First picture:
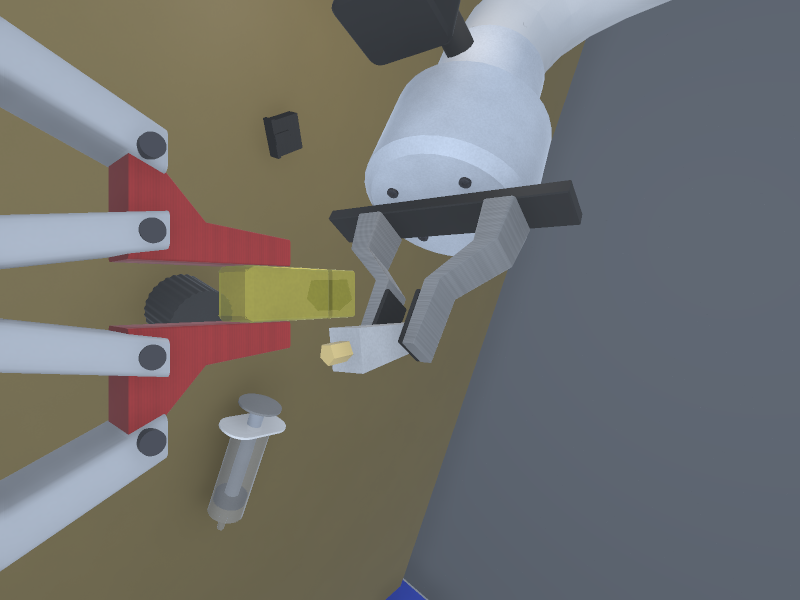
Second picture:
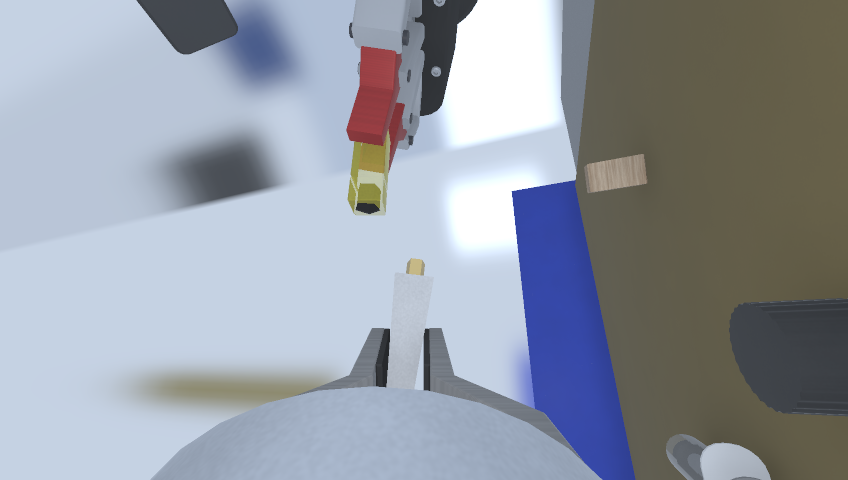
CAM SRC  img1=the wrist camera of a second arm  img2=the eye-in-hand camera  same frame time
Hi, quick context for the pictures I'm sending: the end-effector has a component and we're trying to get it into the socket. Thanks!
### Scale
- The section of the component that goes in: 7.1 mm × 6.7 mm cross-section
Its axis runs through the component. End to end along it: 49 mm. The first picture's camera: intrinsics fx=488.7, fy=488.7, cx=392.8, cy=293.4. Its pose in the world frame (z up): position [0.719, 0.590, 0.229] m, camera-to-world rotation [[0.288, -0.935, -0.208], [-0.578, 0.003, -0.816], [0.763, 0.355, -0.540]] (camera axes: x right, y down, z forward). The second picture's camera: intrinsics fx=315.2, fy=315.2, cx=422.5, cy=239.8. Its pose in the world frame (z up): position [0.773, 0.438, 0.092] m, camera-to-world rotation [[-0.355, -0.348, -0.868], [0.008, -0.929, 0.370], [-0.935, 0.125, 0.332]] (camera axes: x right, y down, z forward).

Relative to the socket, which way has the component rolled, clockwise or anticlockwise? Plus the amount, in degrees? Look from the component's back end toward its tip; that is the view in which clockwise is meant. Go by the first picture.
3 deg clockwise
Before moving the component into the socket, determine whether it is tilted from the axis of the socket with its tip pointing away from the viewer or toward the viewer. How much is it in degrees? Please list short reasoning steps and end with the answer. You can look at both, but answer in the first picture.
Tip at (326, 354)
30 mm back along its center line: (389, 340)
If it were straight, that would be at (384, 346)
The difference has a component of 6.4 px toward the viewer
At about 2.2 px/mm, that's 6.4 / 2.2 = 2.9 mm
Its back end leans asin(2.9 / 30) = 6° that way, so its tip points away from the viewer
=> 6 deg away
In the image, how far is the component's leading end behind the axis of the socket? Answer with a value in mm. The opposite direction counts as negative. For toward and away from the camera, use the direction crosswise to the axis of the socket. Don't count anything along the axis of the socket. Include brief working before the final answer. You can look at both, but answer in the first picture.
The first picture: tip at (326, 354), socket at (339, 293)
The second picture: tip at (416, 261), socket at (367, 208)
Let g be the gap along the axis, d the offset away from the first picture's camera, and s the offset downward in the first picture
s ≈ 17.3 mm
In the first picture it looks -3.9 mm out along the axis: 0.67 g - 0.74 d + 0.07 s = -3.9
In the second picture it looks 20.9 mm across the axis (right is positive): 0.99 d + 0.11 s = 20.9
Solving: g = 13.6 mm, d = 19.2 mm
=> 19.2
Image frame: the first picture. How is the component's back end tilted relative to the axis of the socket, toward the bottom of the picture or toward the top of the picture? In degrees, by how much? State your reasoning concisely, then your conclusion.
Tip at (326, 354)
30 mm back along its center line: (389, 340)
If it were straight, that would be at (384, 346)
The difference has a component of 5.9 px toward the top of the picture
At about 2.77 px/mm, that's 5.9 / 2.77 = 2.1 mm
Its back end leans asin(2.1 / 30) = 4° that way, so its tip points toward the bottom of the picture
=> 4 deg up
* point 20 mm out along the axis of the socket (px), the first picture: (383, 293)
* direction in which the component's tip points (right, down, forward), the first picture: [-0.65, 0.08, -0.75]
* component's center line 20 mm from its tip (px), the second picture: (410, 311)
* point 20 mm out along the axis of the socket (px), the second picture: (362, 262)
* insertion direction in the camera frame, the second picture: [0.02, -0.93, 0.37]
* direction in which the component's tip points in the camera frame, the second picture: [0.11, -0.89, 0.44]
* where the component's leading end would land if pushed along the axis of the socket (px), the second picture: (417, 230)
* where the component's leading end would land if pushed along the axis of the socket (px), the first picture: (295, 359)
